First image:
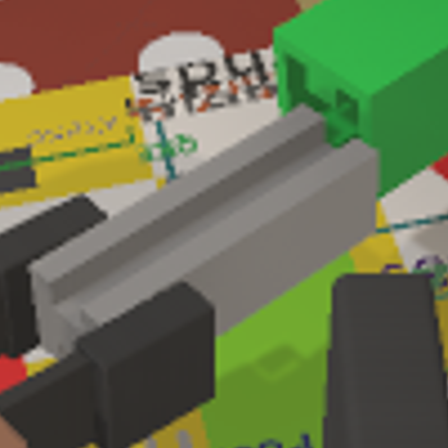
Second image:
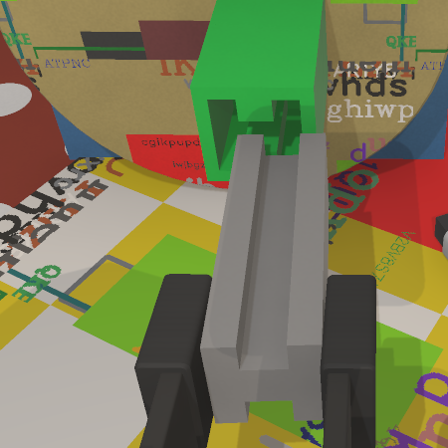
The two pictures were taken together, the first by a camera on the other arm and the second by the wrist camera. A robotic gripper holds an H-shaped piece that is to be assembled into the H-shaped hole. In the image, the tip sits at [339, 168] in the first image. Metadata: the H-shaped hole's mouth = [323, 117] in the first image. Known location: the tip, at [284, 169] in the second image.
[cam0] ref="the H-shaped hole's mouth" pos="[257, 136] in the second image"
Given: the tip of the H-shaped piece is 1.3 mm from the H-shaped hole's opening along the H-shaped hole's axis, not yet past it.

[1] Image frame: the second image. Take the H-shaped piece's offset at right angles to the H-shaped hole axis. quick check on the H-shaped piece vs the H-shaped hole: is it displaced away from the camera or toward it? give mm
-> away from the camera, 6.6 mm
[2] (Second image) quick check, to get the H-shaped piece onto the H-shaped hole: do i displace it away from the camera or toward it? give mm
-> toward the camera, 6.6 mm
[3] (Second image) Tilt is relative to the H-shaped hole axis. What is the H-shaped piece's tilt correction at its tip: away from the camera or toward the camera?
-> The tip needs 5° toward the camera.
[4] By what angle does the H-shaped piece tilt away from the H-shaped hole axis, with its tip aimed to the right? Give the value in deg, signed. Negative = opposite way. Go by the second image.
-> -1
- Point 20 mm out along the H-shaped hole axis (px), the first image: [234, 173]
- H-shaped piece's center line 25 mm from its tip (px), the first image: [232, 235]
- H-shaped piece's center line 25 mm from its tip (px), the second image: [278, 245]
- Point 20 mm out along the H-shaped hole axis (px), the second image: [246, 200]
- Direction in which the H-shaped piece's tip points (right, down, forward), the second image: [-0.05, -0.63, 0.77]
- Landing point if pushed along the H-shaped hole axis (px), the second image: [285, 166]
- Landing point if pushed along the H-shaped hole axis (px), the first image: [344, 164]
